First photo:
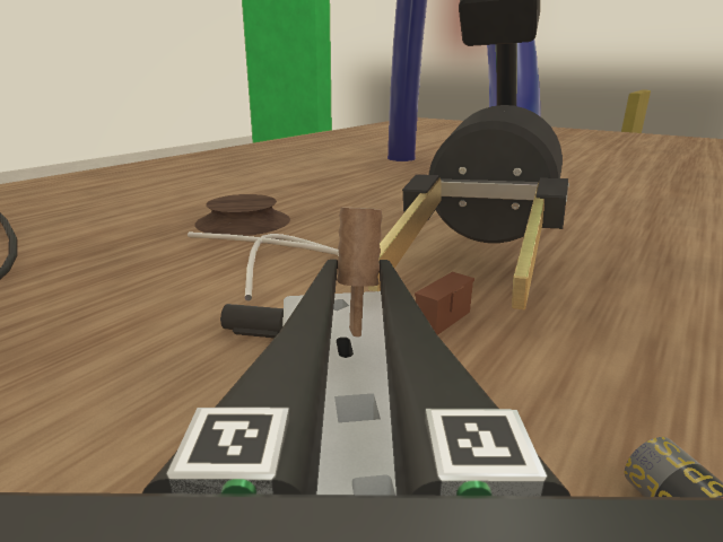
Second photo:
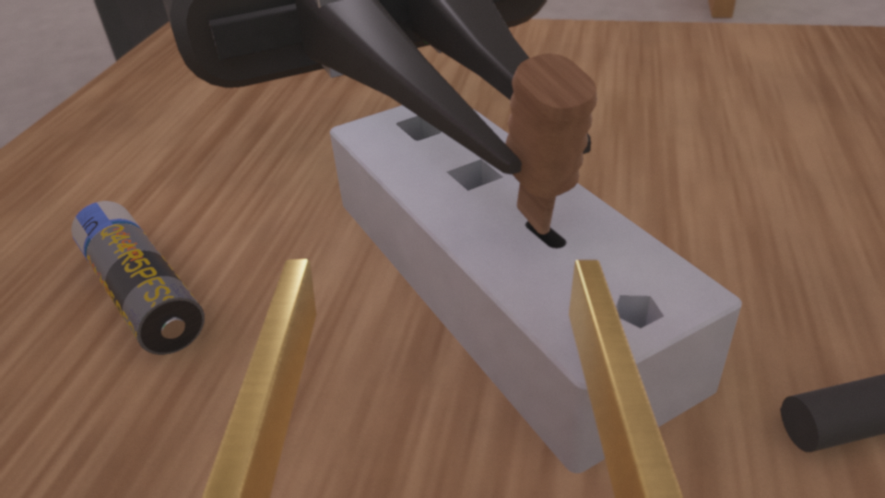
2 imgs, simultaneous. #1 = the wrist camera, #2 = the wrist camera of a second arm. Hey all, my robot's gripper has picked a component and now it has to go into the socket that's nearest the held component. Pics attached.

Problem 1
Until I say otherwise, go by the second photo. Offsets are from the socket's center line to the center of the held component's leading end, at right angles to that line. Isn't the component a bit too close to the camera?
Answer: Yes
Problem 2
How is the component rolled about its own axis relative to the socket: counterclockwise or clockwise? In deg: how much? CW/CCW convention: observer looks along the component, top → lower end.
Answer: 1° counterclockwise
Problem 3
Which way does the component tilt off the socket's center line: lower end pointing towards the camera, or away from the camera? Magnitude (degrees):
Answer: 14° away
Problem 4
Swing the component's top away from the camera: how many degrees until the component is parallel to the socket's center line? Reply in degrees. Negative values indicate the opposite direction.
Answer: 14
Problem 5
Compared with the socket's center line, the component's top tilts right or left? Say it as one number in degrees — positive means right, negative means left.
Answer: 5
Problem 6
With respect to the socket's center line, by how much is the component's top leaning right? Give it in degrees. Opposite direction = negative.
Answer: 5
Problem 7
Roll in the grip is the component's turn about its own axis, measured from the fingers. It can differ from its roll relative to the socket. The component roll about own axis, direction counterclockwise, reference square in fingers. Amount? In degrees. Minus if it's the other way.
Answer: 9
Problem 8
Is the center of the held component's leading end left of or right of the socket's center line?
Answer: left
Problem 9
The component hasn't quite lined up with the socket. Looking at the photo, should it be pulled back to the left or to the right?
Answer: It should be pulled back to the right.
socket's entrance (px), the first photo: (344, 346)
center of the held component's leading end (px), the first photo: (355, 332)
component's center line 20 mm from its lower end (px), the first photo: (357, 283)
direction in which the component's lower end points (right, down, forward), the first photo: [-0.04, 0.99, 0.15]
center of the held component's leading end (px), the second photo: (532, 218)
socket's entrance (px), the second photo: (545, 233)
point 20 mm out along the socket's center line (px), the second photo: (547, 175)
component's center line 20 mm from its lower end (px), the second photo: (540, 169)
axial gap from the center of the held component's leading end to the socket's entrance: 6.8 mm
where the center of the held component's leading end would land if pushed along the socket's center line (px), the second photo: (532, 237)
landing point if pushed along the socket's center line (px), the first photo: (355, 347)
